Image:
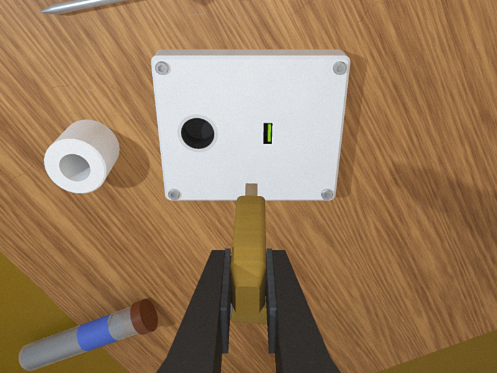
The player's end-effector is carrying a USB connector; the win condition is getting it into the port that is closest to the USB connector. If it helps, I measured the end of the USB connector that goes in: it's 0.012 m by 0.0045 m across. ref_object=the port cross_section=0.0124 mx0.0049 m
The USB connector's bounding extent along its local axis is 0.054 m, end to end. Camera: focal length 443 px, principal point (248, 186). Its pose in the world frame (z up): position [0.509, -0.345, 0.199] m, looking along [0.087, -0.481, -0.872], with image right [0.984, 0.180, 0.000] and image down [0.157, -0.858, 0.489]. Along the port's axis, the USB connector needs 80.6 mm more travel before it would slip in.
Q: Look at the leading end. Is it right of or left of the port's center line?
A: Left

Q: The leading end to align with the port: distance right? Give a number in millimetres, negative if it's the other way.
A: 8.6

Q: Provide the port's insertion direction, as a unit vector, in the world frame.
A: [0.00, 0.00, -1.00]

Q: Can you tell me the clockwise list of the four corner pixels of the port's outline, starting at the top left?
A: (263, 122), (272, 122), (272, 144), (263, 144)

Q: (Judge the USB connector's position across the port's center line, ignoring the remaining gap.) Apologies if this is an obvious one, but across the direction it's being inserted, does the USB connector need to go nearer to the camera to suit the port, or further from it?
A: further

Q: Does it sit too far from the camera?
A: No.

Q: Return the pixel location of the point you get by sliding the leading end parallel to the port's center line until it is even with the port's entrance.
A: (250, 118)

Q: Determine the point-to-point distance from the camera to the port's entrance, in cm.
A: 23.8 cm

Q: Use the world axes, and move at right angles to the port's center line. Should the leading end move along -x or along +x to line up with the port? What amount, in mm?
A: +x, 10.5 mm

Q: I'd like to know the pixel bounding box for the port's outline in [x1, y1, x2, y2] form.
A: [263, 122, 272, 144]

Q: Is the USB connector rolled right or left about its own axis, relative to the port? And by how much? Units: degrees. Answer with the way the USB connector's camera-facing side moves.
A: 0°

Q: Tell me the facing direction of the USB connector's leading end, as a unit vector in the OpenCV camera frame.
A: [0.03, -0.48, 0.88]

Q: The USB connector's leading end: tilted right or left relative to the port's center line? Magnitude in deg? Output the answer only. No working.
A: Right, 1°

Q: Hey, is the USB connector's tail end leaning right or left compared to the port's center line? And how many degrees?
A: Left, 1°

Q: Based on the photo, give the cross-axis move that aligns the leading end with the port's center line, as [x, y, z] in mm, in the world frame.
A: [10.5, -6.6, 0.0]

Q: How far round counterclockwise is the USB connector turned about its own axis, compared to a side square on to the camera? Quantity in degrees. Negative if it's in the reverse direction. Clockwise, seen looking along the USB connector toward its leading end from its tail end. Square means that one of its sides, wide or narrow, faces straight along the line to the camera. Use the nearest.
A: 2

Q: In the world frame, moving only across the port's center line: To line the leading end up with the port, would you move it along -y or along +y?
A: -y

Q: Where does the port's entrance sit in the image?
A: (267, 133)
